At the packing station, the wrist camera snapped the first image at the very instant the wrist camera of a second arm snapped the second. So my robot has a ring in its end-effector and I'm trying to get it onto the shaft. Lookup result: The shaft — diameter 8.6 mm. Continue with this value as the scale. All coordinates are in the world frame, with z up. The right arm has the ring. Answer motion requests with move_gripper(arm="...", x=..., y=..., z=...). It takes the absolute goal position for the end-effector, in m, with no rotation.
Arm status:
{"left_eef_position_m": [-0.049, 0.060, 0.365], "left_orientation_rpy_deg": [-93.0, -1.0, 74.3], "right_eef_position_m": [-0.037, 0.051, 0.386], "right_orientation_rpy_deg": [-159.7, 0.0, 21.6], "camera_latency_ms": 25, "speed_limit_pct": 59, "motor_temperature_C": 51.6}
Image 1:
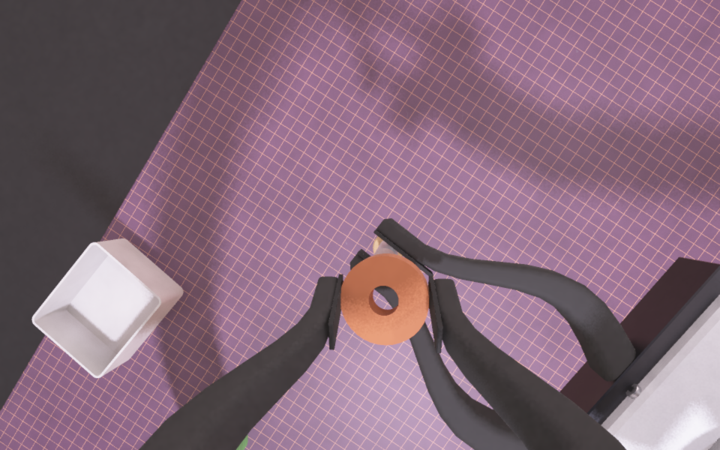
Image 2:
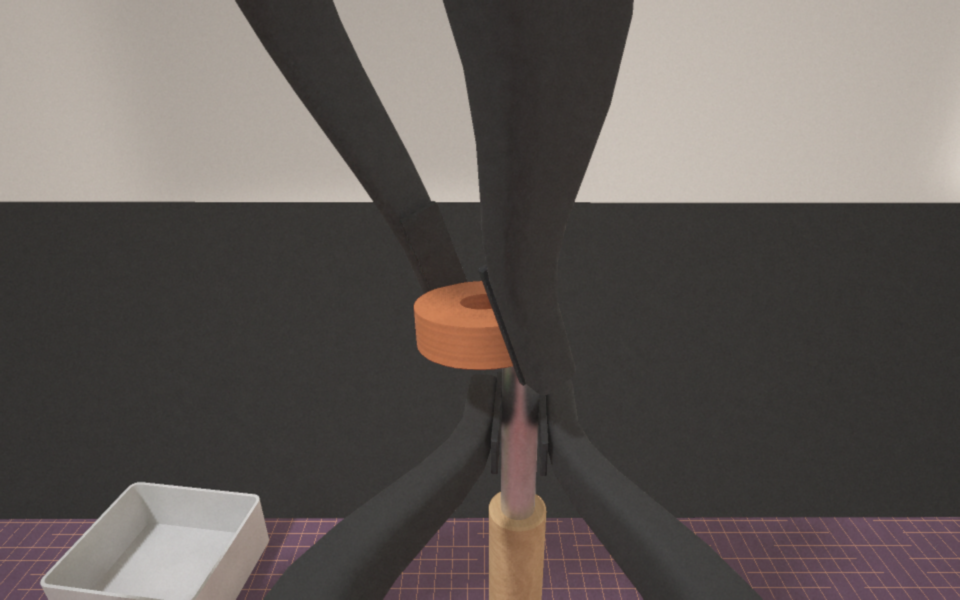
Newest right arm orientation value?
[-159.7, 0.0, 21.6]
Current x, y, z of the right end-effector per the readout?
[-0.037, 0.051, 0.386]
